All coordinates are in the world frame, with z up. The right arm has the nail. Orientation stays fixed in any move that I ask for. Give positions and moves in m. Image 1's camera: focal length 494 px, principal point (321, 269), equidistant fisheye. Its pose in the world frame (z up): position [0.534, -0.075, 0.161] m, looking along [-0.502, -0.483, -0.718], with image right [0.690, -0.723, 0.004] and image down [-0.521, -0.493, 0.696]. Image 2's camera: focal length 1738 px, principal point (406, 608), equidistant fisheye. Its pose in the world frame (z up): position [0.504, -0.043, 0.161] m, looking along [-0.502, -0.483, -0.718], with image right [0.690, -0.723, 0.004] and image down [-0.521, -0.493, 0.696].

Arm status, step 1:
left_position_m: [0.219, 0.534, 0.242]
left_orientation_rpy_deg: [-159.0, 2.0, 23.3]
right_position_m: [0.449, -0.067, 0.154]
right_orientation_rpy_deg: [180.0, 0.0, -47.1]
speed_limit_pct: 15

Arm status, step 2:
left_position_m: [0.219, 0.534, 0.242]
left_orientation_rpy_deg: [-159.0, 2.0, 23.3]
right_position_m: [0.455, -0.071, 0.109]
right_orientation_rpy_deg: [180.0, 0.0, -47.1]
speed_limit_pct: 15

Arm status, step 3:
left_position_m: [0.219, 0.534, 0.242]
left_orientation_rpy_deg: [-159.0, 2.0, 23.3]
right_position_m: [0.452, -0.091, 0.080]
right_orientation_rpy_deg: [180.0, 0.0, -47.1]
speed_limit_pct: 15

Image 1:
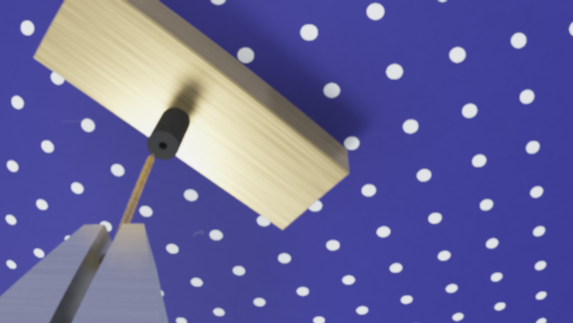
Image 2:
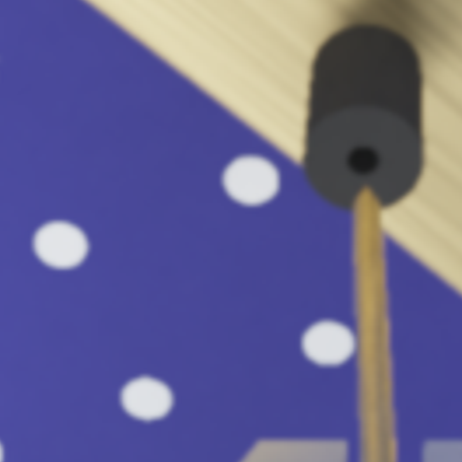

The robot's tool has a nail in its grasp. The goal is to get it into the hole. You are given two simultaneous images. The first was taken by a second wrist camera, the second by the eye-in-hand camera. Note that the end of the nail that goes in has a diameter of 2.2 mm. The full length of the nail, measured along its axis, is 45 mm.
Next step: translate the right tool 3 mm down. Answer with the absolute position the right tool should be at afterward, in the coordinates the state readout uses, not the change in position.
[0.452, -0.091, 0.077]
